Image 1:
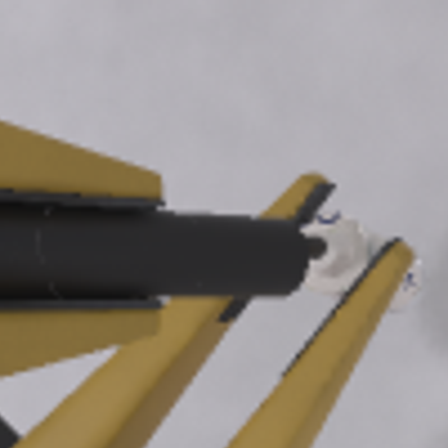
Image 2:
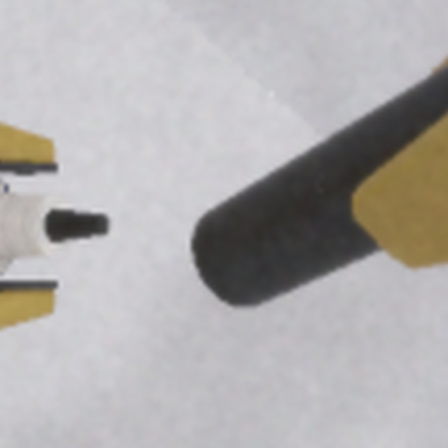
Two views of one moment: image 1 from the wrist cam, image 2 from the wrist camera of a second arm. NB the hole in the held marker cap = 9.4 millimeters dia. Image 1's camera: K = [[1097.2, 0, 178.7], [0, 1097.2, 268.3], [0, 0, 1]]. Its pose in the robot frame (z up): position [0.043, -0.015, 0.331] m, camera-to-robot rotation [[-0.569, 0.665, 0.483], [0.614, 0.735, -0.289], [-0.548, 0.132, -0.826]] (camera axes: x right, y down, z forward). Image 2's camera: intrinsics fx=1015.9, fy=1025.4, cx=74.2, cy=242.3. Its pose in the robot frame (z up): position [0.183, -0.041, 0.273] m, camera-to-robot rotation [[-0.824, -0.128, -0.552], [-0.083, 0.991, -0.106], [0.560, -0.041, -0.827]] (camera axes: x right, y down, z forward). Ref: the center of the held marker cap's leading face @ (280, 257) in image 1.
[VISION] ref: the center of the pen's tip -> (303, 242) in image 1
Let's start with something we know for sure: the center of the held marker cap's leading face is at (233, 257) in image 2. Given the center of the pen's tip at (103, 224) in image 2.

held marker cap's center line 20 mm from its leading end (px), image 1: (175, 255)
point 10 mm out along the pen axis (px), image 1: (287, 236)
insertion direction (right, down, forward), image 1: [0.35, 0.08, 0.93]
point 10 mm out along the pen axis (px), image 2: (174, 223)
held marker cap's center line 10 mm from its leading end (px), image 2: (295, 225)
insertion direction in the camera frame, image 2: [-0.79, 0.00, 0.62]
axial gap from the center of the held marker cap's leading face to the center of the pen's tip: 18.9 mm
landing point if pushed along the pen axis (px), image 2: (92, 256)
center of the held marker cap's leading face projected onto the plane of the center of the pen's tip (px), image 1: (311, 268)
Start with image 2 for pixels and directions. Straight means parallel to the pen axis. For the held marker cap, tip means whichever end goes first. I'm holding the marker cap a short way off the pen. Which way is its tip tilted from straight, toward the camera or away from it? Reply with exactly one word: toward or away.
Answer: away
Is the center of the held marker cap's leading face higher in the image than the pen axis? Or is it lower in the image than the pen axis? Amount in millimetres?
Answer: 3.7 mm lower
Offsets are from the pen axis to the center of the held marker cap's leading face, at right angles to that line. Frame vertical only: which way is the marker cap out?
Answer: Toward the bottom
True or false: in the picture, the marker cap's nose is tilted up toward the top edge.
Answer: False
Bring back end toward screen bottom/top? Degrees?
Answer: Toward screen bottom, 19°
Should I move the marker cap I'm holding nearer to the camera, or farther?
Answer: I should move it farther.
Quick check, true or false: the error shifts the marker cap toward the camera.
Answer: True
